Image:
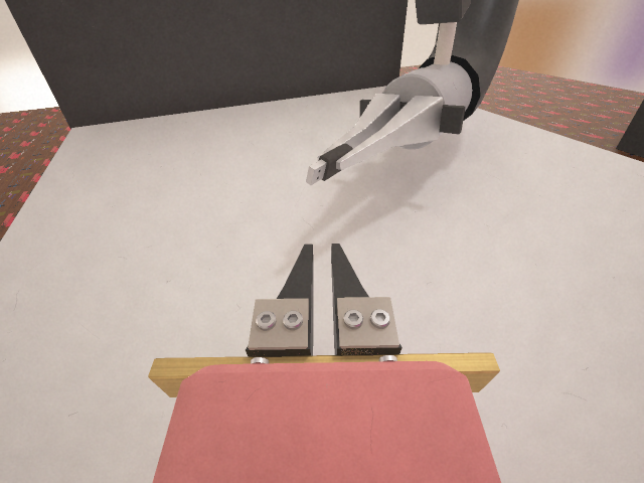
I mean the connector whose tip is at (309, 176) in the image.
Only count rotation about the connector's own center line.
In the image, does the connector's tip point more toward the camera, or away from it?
toward
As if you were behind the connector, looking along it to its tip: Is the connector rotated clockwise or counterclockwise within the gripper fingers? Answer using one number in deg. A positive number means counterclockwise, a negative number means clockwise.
21.5
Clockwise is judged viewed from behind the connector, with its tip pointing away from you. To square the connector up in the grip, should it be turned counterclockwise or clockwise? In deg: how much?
clockwise, 21.5°
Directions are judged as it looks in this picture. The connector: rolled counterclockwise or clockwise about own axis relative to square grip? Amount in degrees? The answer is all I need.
clockwise, 21.5°
